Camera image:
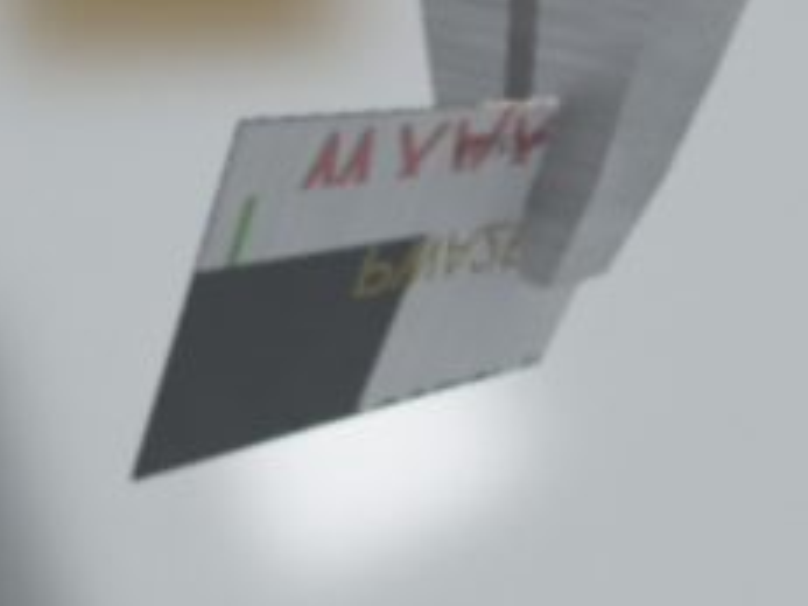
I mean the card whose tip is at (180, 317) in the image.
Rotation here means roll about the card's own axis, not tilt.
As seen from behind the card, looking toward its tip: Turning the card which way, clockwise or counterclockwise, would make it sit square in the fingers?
Clockwise
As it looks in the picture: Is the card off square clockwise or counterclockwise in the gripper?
Clockwise
